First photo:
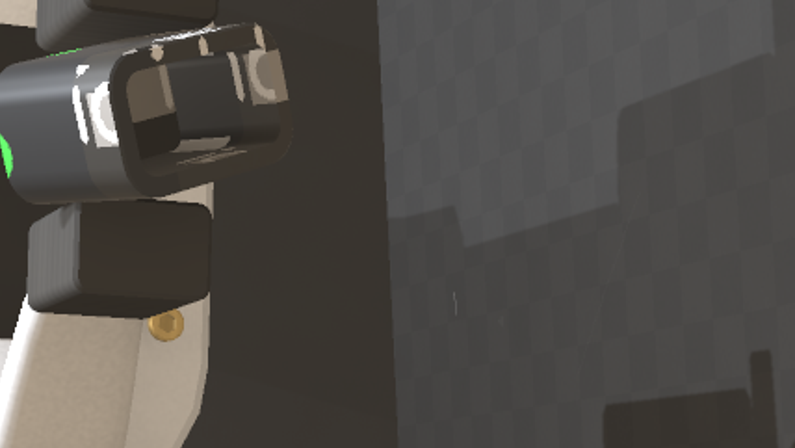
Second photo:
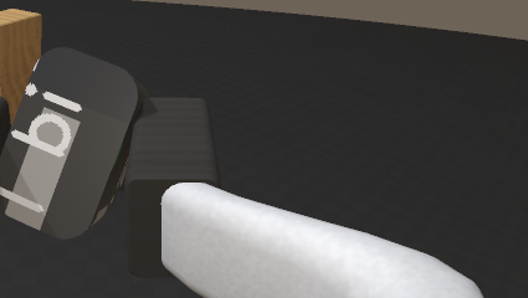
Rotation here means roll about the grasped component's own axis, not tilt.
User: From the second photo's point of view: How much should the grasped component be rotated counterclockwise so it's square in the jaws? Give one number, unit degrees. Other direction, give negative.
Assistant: +21
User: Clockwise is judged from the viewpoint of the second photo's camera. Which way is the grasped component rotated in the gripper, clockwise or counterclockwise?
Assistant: Clockwise
